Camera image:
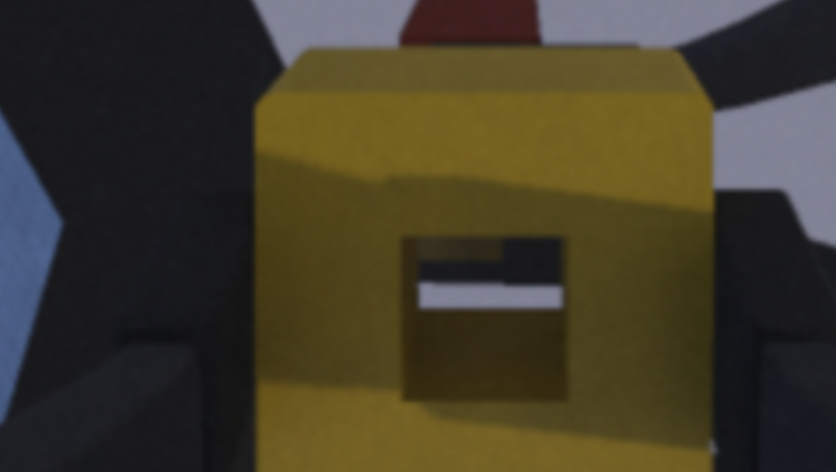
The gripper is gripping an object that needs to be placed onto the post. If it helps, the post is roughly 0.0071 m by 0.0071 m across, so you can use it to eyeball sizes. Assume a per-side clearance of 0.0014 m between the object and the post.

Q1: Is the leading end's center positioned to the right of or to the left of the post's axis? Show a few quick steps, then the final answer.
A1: Leading end at (489, 238), post at (454, 212)
Gap along the axis ≈ 6.5 mm
Pushed straight on, it lands at (491, 215)
Its miss has a component of 37.1 px right
Scale that way ≈ 13.43 px/mm
Offset = 37.1 / 13.43 = 2.8 mm
=> right
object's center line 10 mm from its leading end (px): (487, 279)
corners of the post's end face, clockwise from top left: (406, 165), (502, 165), (502, 259), (406, 260)
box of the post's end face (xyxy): [406, 165, 502, 260]
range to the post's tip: 12.6 cm
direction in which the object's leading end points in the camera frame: [-0.01, -0.04, 1.00]
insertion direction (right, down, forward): [-0.01, -0.04, 1.00]
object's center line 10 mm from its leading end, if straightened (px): (487, 279)
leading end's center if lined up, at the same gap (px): (450, 235)
